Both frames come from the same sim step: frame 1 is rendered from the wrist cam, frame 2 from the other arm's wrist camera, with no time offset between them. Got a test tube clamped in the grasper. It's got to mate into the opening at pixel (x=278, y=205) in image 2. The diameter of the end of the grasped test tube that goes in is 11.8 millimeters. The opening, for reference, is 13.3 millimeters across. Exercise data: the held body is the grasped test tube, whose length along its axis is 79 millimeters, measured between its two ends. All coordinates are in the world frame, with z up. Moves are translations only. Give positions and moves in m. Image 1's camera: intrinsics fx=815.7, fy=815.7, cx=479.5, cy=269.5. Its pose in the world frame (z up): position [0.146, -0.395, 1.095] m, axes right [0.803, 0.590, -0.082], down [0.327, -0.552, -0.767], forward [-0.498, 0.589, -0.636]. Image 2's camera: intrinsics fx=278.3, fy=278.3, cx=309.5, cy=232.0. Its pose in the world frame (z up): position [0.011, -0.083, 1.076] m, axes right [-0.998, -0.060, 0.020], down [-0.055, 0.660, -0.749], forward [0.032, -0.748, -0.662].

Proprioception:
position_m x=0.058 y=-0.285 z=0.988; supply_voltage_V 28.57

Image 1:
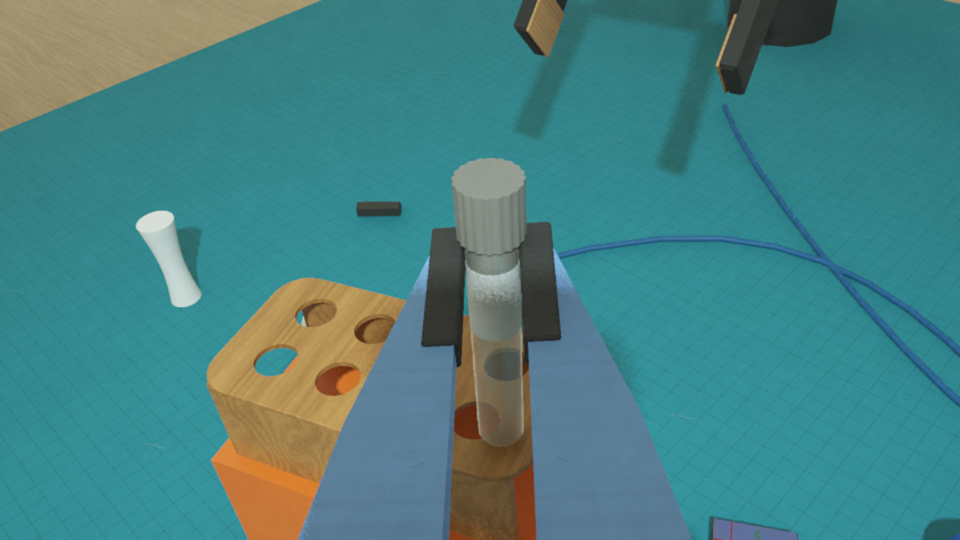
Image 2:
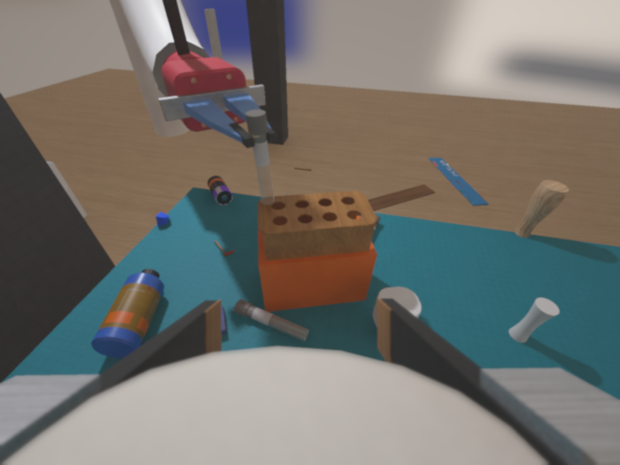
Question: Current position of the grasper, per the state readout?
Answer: x=0.058 y=-0.285 z=0.988
